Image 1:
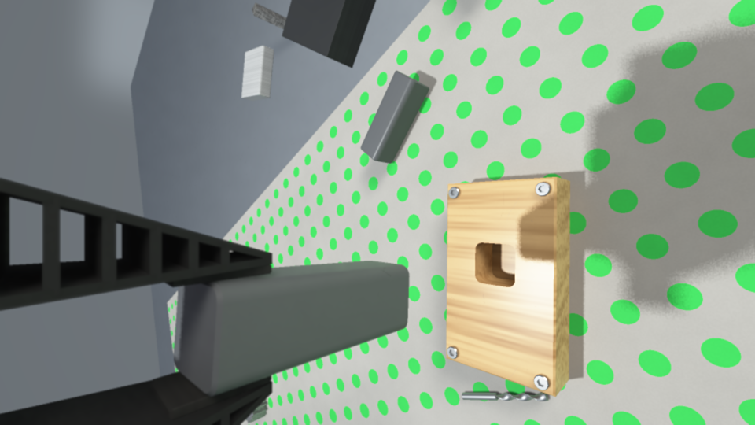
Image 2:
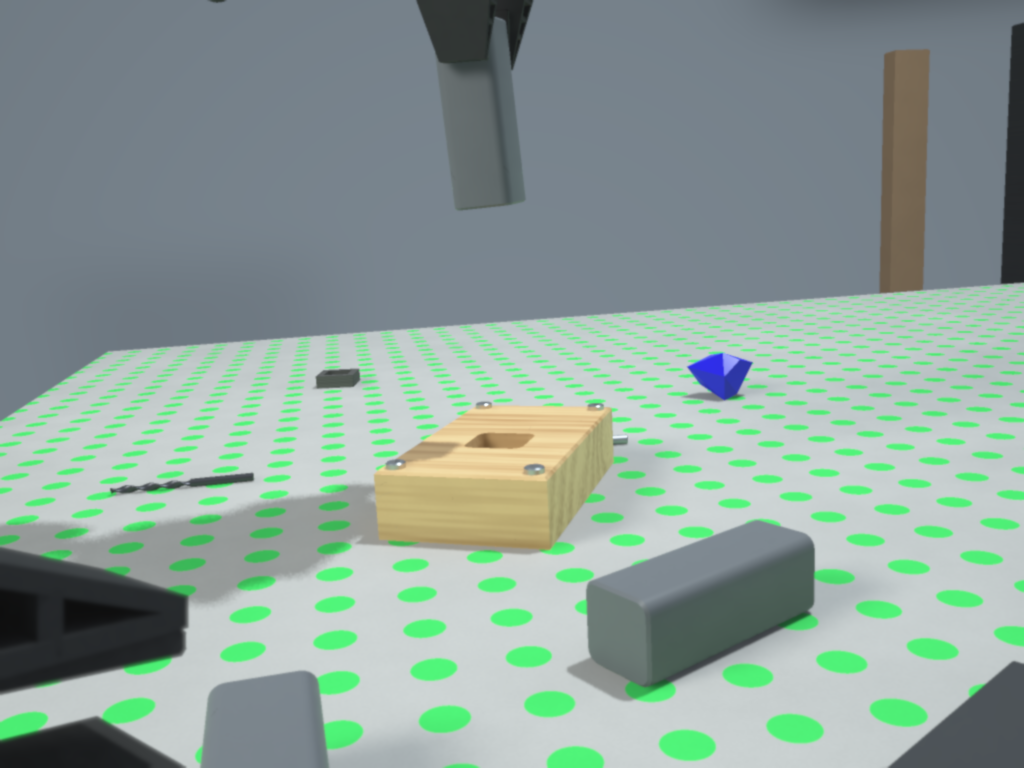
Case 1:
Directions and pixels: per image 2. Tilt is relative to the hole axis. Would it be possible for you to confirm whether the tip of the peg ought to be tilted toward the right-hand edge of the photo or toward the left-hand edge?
It ought to be tilted toward the left-hand edge.

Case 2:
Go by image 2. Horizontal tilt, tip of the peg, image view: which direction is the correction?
Left

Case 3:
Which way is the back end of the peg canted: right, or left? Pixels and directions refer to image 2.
It's canted left.

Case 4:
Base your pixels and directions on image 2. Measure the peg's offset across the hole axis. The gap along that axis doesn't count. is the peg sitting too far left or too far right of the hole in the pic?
too far right

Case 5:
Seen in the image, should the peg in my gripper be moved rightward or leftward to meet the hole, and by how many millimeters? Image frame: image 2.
Leftward, 1.4 mm

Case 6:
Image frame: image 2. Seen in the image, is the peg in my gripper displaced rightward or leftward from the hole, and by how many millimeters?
Rightward, 1.4 mm

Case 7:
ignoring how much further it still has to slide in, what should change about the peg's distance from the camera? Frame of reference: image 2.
make it closer

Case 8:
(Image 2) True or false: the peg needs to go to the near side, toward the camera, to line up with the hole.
True

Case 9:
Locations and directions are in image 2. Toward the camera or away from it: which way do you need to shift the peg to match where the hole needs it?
Toward

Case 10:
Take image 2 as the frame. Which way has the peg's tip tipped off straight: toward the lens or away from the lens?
Away from the lens, by 1.6°.
